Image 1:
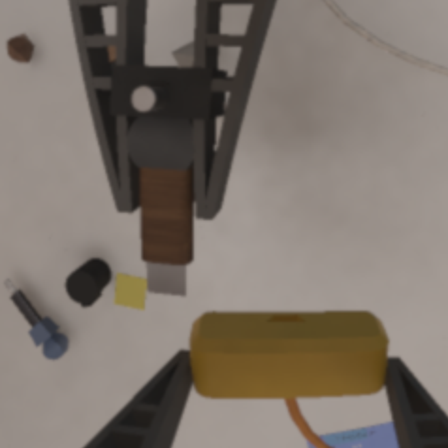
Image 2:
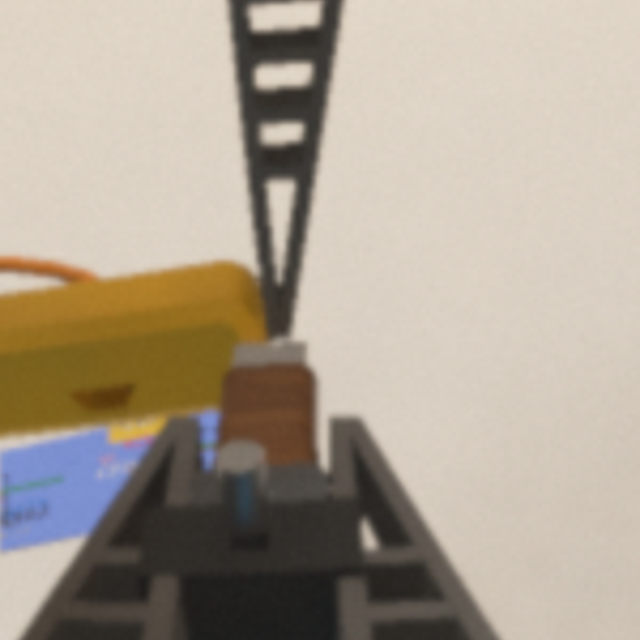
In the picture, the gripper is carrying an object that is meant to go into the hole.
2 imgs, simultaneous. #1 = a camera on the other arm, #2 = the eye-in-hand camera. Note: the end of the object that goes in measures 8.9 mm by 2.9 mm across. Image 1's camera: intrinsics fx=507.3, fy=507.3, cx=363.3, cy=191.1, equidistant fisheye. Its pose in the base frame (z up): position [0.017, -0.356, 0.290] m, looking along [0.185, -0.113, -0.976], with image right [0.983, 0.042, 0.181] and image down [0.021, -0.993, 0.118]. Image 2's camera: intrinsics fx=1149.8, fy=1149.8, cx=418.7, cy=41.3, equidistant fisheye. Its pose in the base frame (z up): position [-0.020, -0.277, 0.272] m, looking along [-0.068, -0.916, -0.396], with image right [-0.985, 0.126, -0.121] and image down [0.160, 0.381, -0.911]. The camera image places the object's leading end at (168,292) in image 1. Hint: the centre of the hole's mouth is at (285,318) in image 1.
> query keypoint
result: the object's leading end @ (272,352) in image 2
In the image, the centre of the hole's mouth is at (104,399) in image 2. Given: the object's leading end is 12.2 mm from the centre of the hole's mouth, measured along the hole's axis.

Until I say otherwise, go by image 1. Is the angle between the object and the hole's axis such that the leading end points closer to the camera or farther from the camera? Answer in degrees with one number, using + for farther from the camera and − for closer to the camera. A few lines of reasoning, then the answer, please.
If it were straight, the object would be seen about 62° from end-on
It's seen about 67° from end-on
Its rear end leans 67 - 62 = 5° farther from the camera, so its leading end points closer to the camera
Answer: -5

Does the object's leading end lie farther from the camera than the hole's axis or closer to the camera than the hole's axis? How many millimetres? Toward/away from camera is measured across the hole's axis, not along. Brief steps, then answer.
Image 1: leading end at (168,292), hole at (285,318)
Image 2: leading end at (272,352), hole at (104,399)
Let g be the gap along the axis, d the offset away from image 1's camera, and s the offset to the right in image 1
s ≈ -26.9 mm
In image 1 it looks 4.7 mm out along the axis: 0.85 g + 0.52 d + 0.07 s = 4.7
In image 2 it looks 18.3 mm across the axis (right is positive): 0.55 d - 0.84 s = 18.3
Solving: g = 12.5 mm, d = -7.8 mm
Answer: 7.8 mm closer

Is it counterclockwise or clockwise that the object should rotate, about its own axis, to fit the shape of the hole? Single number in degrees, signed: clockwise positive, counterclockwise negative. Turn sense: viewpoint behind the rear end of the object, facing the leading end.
-6

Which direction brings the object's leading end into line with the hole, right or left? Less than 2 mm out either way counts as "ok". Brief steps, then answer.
Leading end at (168,292), hole at (285,318)
Gap along the axis ≈ 12.2 mm
Pushed straight in, it lands at (173,338)
Its miss has a component of 113.4 px left
Scale that way ≈ 4.22 px/mm
Offset = 113.4 / 4.22 = 26.9 mm
Answer: Right

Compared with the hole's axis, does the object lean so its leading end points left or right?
Left
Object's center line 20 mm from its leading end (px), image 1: (167,202)
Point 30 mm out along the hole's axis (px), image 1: (287,201)
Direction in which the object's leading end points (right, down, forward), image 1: [-0.09, 0.98, 0.19]
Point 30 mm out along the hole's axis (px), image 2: (68,524)
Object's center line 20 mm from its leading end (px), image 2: (267,450)
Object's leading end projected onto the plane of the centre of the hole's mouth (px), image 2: (273,310)

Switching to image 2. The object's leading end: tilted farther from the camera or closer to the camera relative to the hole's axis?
Closer
